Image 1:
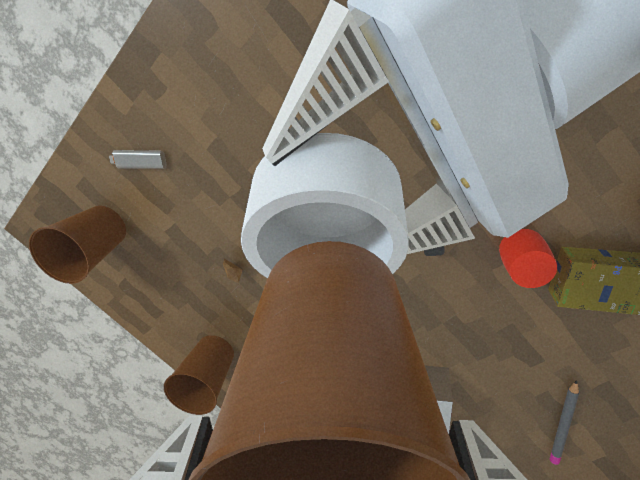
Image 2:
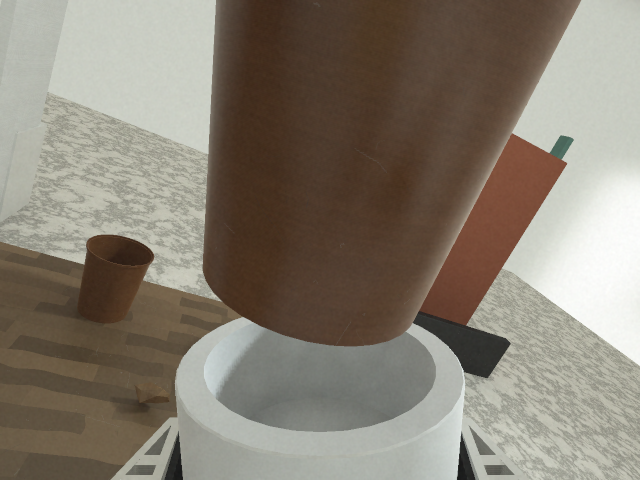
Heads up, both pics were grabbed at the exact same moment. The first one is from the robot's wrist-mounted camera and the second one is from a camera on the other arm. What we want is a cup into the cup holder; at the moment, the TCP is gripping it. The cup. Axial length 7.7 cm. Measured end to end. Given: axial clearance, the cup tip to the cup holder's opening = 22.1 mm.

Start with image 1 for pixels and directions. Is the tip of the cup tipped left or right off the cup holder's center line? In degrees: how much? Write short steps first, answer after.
Tip at [330, 295]
50 mm back along its center line: [330, 411]
If it were straight, that would be at [327, 433]
The difference has a component of 1.4 px right
At about 3.35 px/mm, that's 1.4 / 3.35 = 0.4 mm
Its rear end leans asin(0.4 / 50) = 0° that way
So: 0 deg
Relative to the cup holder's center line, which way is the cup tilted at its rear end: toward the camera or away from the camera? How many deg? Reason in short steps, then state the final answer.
If it were straight, the cup would be seen about 58° from end-on
It's seen about 41° from end-on
Its rear end leans 58 - 41 = 17° toward the camera, so its tip points away from the camera
So: 17 deg toward
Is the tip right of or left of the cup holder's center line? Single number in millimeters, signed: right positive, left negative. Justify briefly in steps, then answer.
Tip at [330, 295], cup holder at [324, 250]
Gap along the axis ≈ 22.1 mm
Pushed straight in, it lands at [331, 250]
Its miss has a component of 7.4 px right
Scale that way ≈ 2.37 px/mm
Offset = 7.4 / 2.37 = 3.1 mm
So: 3.1
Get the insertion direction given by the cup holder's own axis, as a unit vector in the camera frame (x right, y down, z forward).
[0.04, -0.77, 0.63]
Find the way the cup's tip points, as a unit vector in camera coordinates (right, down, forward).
[0.03, -0.55, 0.83]
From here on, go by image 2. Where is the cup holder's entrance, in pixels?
[320, 356]
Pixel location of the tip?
[312, 276]
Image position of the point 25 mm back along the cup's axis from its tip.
[339, 176]
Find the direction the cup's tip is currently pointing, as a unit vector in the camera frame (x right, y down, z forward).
[-0.24, 0.90, 0.37]
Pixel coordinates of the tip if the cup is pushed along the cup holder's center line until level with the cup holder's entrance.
[312, 361]
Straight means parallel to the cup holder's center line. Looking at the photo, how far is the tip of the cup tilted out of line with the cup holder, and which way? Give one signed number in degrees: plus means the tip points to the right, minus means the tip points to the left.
-14°
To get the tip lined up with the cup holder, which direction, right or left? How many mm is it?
1.9 mm right
